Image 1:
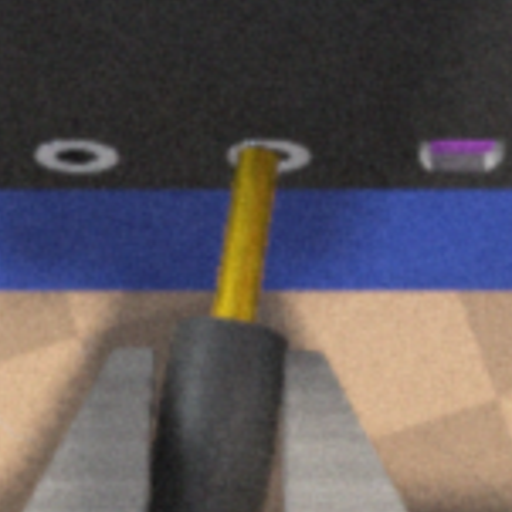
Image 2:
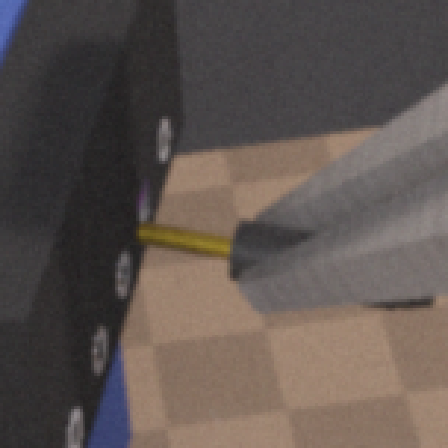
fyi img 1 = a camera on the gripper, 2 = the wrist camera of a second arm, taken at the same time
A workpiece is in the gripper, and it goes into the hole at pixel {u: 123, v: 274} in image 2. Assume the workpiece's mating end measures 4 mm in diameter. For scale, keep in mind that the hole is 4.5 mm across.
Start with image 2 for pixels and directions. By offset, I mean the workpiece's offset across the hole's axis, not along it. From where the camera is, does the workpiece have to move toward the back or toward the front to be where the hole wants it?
back
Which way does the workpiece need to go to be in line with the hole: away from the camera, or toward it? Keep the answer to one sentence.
It needs to go away from the camera.
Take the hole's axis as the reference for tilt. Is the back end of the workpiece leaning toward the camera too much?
Yes
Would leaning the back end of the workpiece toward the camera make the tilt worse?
Yes
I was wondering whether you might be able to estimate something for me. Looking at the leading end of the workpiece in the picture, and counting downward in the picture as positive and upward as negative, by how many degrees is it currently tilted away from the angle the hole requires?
-6°
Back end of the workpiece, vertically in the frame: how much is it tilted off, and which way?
6°, down
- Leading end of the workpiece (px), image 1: (259, 150)
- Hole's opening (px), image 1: (269, 156)
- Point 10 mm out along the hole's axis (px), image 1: (268, 250)
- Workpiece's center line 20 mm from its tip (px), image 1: (227, 356)
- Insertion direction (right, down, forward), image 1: [0.00, -0.90, 0.44]
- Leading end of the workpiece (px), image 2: (138, 232)
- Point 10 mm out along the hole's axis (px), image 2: (178, 279)
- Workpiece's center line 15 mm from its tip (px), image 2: (220, 247)
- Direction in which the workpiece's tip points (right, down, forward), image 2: [-0.94, -0.19, 0.29]
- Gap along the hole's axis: 0.004 m
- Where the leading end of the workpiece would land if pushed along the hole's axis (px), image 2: (116, 230)
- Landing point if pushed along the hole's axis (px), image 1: (259, 113)
